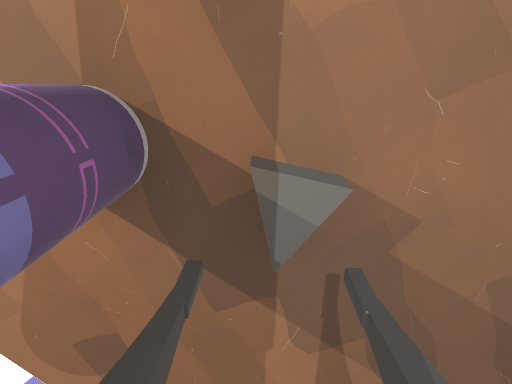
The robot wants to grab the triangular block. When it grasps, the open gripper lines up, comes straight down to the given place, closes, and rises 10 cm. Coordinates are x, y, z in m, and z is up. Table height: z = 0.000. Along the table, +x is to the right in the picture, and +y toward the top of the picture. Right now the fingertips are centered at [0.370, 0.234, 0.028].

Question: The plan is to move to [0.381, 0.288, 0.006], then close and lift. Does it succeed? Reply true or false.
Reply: false

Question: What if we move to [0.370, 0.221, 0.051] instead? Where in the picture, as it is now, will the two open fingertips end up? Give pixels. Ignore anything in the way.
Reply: [192, 332] and [356, 341]

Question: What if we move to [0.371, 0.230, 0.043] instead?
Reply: [198, 297] and [354, 305]

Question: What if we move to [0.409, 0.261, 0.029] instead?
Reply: [294, 212] and [449, 219]

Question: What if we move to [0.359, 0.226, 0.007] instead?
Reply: [190, 255] and [308, 261]

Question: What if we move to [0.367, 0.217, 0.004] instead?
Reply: [207, 267] and [321, 272]
